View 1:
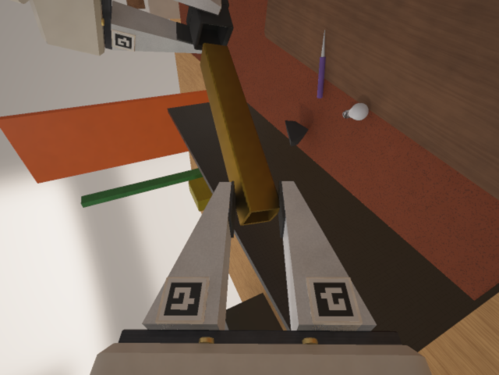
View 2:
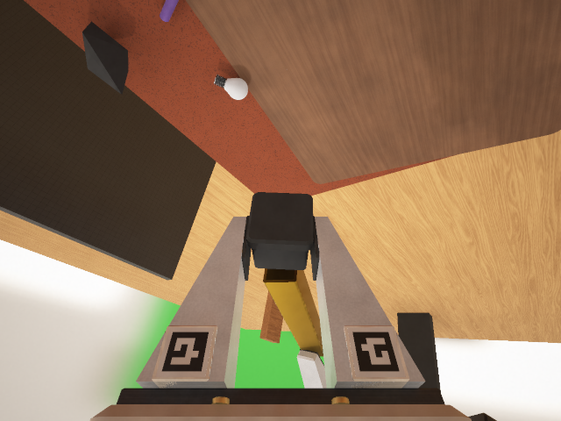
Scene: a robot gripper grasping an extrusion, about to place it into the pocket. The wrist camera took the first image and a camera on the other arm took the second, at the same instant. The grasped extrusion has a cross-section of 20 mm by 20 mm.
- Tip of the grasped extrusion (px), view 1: (213, 56)
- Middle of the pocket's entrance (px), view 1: (213, 38)
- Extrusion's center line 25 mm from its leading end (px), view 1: (220, 77)
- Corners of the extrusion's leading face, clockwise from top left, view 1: (203, 42), (228, 46), (223, 68), (199, 66)
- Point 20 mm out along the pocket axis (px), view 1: (218, 59)
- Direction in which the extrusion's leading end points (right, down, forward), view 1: [-0.25, -0.87, 0.43]
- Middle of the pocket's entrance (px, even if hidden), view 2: (281, 246)
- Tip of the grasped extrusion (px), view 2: (281, 267)
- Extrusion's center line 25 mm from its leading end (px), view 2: (289, 287)
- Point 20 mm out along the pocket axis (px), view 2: (281, 263)
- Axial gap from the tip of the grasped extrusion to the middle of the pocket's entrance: 17.8 mm
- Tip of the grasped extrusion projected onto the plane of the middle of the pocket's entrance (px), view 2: (280, 252)
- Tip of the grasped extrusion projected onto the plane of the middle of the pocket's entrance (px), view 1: (209, 38)
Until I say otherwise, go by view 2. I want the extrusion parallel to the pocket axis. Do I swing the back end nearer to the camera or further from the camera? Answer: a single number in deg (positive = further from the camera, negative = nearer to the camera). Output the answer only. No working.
5
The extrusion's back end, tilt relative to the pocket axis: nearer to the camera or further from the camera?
Nearer
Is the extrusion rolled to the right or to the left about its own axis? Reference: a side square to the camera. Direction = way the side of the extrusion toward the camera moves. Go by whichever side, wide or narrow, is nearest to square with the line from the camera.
Left
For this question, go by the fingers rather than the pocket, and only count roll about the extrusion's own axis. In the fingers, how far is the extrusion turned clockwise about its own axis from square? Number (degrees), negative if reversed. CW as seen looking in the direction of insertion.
19
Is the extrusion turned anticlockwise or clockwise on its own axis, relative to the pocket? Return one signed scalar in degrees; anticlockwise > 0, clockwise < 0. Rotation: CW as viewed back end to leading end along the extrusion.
2
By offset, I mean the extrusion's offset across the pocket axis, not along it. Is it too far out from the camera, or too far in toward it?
Too far in toward the camera, 3.6 mm.
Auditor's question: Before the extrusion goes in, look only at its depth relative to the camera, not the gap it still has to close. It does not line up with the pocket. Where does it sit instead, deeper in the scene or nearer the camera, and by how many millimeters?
Nearer the camera, 3.6 mm
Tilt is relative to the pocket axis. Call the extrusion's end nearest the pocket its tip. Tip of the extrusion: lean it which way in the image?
Right
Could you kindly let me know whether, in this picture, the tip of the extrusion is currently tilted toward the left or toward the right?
The tip is tilted toward the left.
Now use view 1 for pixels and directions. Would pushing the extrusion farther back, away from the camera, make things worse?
No
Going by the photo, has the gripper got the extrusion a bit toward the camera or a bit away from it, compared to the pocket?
A bit toward the camera, 1.4 mm.
